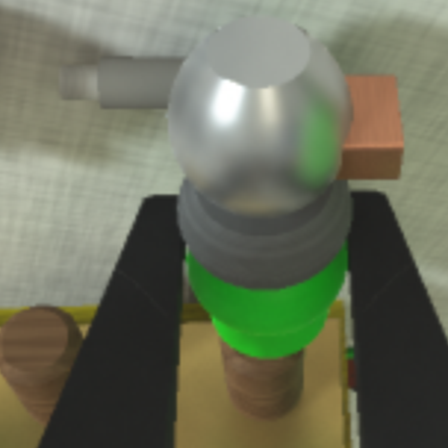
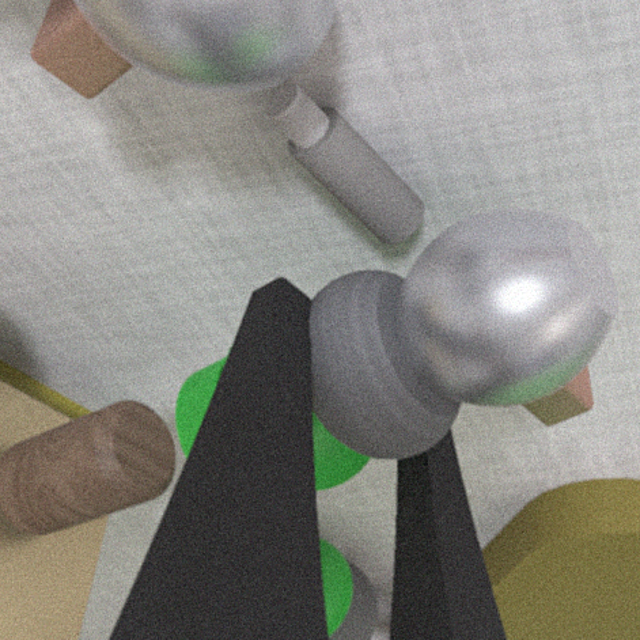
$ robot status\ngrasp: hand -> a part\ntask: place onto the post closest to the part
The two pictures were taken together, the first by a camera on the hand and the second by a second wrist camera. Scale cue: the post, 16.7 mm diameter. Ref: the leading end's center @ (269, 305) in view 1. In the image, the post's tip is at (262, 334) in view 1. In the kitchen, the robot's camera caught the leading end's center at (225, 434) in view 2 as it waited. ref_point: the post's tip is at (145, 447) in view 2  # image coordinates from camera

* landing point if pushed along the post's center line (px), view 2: (151, 461)
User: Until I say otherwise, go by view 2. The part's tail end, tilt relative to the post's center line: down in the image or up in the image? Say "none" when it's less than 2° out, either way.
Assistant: up
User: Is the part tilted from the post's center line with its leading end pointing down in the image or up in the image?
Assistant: down
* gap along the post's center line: 16.4 mm
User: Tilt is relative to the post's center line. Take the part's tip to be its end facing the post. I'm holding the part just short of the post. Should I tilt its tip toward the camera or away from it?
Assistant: Away from the camera.
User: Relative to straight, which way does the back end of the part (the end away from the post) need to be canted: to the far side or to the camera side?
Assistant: Camera side
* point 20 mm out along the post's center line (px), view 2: (236, 413)
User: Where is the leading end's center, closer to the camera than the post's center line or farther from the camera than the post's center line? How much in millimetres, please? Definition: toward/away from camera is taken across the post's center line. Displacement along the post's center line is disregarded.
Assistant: farther, 0.2 mm
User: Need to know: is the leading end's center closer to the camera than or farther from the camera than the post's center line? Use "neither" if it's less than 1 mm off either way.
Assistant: neither
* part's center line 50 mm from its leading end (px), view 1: (261, 118)
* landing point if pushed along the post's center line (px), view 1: (271, 342)
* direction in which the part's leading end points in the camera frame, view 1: [-0.03, 0.63, 0.78]
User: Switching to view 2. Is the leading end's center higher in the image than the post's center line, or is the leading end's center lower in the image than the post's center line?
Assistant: lower
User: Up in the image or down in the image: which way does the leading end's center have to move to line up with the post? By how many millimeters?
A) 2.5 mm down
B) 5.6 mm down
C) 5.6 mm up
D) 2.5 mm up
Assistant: D
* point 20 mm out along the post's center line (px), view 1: (259, 287)
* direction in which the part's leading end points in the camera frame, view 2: [-0.82, 0.38, 0.43]
